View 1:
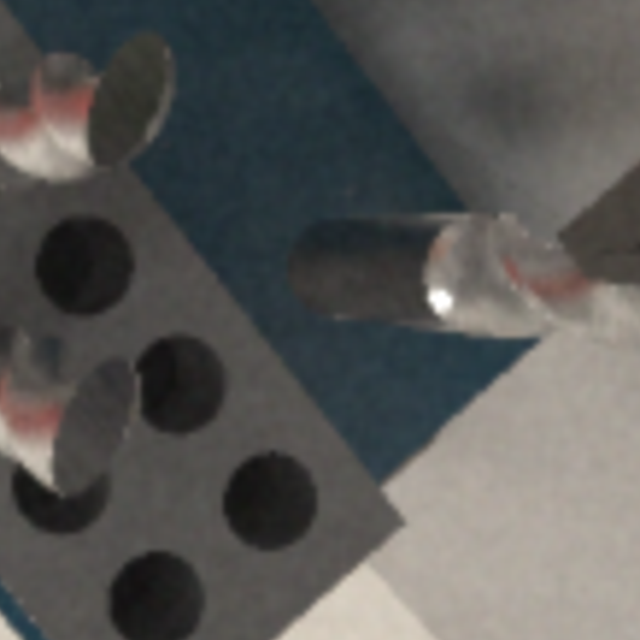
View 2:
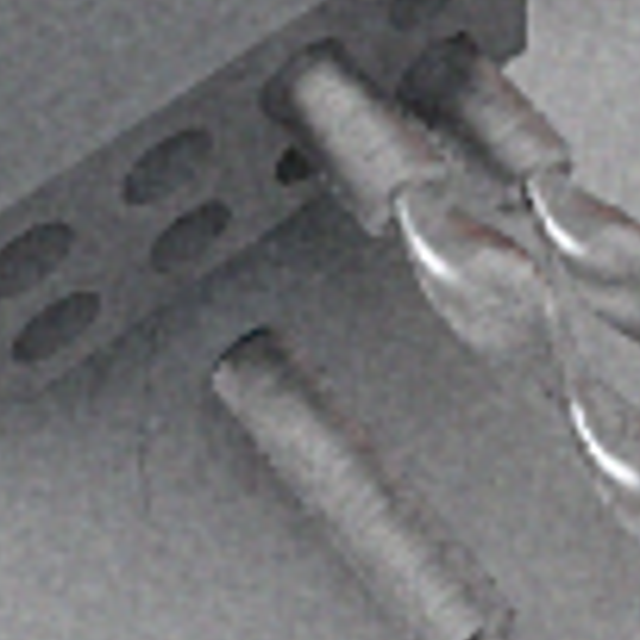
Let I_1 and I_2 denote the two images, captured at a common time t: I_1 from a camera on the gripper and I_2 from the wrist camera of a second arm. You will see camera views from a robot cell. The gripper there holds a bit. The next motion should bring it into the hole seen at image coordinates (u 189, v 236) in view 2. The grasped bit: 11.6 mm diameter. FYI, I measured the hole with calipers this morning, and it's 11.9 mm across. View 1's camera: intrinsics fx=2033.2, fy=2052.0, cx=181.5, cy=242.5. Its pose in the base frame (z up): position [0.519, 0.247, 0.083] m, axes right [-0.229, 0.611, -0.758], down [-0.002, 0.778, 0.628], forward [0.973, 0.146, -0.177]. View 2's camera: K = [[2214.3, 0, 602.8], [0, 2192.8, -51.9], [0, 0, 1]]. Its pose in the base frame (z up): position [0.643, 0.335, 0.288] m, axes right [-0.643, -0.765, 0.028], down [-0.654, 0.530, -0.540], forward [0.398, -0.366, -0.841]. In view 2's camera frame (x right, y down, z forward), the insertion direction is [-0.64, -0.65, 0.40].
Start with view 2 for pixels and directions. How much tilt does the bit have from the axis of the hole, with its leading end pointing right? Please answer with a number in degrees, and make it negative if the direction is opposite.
0

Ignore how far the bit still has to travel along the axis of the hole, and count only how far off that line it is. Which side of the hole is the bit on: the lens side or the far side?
the far side
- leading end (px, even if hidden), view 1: [331, 268]
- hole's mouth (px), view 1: [178, 384]
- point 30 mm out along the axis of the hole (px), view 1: [243, 404]
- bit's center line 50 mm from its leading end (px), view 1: [497, 274]
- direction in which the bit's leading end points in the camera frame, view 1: [-0.24, 0.00, 0.97]
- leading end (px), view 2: [246, 350]
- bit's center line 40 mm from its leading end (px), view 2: [443, 599]
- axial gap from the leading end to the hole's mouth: 7.2 mm
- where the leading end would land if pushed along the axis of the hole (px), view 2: [213, 309]
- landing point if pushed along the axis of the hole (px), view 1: [313, 267]
